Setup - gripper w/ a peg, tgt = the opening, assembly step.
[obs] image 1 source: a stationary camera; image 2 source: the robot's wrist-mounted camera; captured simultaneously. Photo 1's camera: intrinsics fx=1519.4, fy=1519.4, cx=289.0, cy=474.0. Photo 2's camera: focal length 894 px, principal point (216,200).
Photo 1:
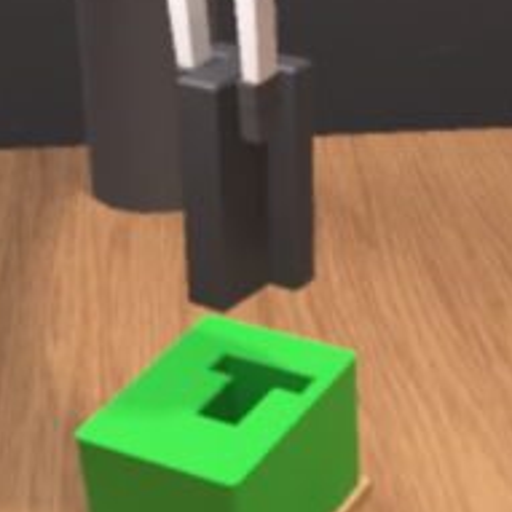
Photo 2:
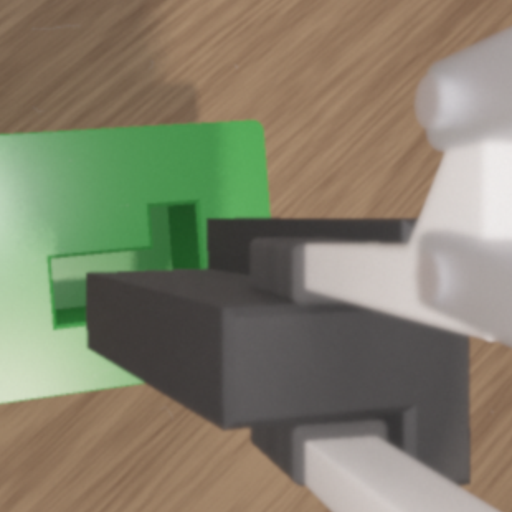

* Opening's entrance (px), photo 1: (243,390)
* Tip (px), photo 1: (239,289)
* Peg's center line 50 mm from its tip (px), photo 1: (234,150)
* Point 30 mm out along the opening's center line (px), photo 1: (237,319)
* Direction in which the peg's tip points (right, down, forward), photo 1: [0.01, 0.84, 0.54]
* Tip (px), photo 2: (171,305)
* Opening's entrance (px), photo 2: (129,284)
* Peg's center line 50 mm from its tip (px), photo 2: (269,334)
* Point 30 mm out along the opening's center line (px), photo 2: (154,295)
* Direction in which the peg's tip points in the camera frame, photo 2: [-0.36, 0.02, 0.93]
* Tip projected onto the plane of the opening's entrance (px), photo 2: (133,288)
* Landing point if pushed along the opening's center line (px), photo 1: (247,389)
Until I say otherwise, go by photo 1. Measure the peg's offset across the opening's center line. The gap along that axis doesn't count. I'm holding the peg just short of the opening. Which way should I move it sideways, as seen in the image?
Left.
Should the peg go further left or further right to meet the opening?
left
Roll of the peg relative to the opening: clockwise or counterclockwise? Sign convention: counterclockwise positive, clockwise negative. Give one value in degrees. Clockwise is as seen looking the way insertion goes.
-4.5
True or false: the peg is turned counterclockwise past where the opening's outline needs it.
False
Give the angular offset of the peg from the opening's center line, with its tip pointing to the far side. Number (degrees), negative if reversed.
-4.4
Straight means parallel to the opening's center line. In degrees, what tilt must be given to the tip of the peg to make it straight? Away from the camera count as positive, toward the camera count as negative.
+4.4°
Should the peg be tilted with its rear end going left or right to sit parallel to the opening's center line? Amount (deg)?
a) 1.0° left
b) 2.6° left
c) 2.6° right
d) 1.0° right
b
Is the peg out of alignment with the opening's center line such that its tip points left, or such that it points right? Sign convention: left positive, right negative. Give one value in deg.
2.6
